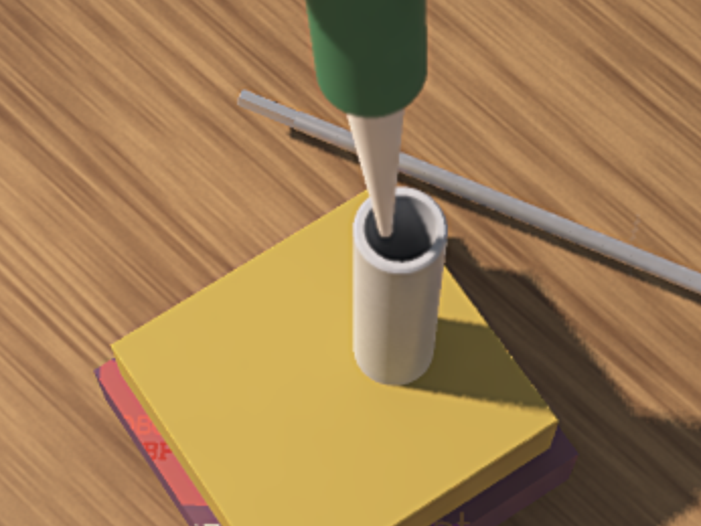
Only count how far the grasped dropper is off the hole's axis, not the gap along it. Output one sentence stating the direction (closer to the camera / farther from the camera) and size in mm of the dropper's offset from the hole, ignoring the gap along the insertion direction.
The dropper is 1.1 mm closer to the camera.
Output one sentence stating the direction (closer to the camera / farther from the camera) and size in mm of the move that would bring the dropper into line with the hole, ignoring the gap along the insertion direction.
Move it 1.1 mm farther from the camera.
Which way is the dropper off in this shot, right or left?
It's off to the left.
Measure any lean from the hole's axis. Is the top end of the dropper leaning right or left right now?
Left
